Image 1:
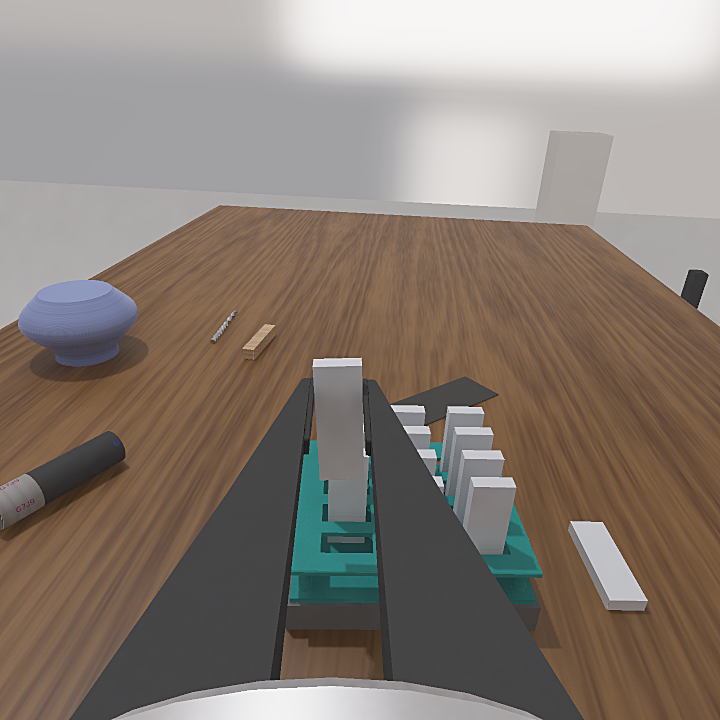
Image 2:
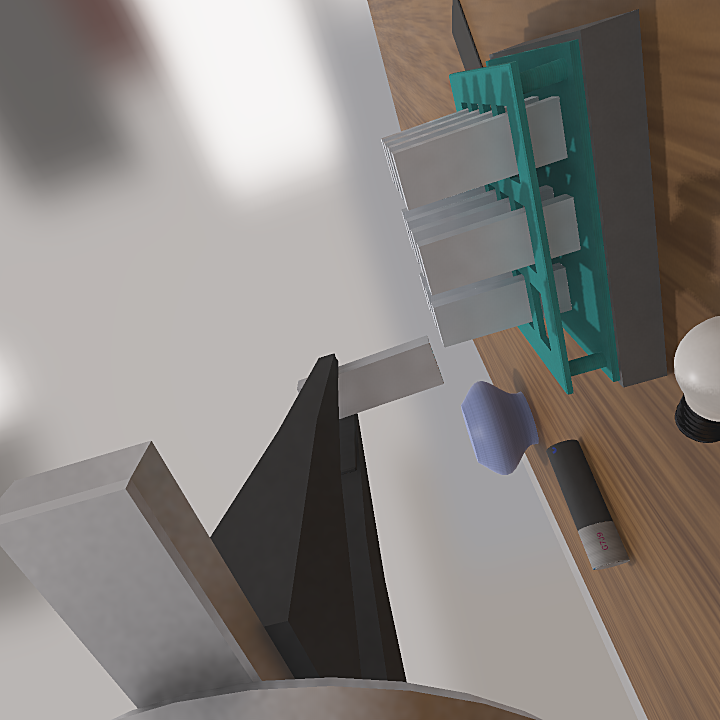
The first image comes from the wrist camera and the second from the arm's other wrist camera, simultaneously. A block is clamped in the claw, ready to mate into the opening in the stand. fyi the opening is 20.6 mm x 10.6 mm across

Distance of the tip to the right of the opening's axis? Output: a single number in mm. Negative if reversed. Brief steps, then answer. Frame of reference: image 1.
Tip at x=342, y=474, opening at x=346, y=542
Gap along the axis ≈ 35.6 mm
Pushed straight in, it lands at x=339, y=547
Its miss has a component of 6.8 px to the left
Scale that way ≈ 2.55 px/mm
Offset = 6.8 / 2.55 = 2.7 mm
=> -2.7
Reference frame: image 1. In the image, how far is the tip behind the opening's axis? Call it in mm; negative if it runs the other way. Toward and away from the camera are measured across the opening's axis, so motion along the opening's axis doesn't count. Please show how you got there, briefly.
Image 1: tip at x=342, y=474, opening at x=346, y=542
Image 2: tip at x=435, y=359, opening at x=540, y=316
Let g be the gap along the axis, d the offset away from image 1's camera, and s the offset to the right in image 1
s ≈ -2.7 mm
In image 1 it looks 23.1 mm out along the axis: 0.7 g + 0.71 d + 0.01 s = 23.1
In image 2 it looks 34.5 mm out along the axis: 0.98 g + 0.19 d - 0.1 s = 34.5
Solving: g = 35.4 mm, d = -2.3 mm
=> -2.3
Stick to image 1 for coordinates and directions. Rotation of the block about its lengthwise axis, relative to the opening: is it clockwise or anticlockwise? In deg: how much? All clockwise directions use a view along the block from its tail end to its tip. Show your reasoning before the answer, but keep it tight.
Across its tip, its midline runs from x=320, y=475 to x=363, y=474
Matched to the opening, that would run from x=320, y=475 to x=363, y=474
So it's rolled about 0°
=> 0°
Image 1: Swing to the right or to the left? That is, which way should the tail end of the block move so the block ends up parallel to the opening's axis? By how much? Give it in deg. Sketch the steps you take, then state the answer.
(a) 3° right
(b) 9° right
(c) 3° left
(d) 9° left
Tip at x=342, y=474
30 mm back along its center line: x=339, y=403
If it were straight, that would be at x=344, y=403
The difference has a component of 5.0 px to the left
At about 2.97 px/mm, that's 5.0 / 2.97 = 1.7 mm
Its tail end leans asin(1.7 / 30) = 3° that way, so its tip points to the right
=> a
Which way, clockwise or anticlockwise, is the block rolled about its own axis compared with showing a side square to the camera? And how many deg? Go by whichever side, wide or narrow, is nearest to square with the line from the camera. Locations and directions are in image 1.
2° clockwise
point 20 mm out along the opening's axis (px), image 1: x=348, y=503
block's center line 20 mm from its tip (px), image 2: x=377, y=379
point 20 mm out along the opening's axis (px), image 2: x=479, y=335
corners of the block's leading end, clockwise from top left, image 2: x=426, y=335, x=441, y=375, x=444, y=383, x=429, y=342
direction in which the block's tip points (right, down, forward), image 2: [0.93, -0.33, -0.15]
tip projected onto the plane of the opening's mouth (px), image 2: x=544, y=327
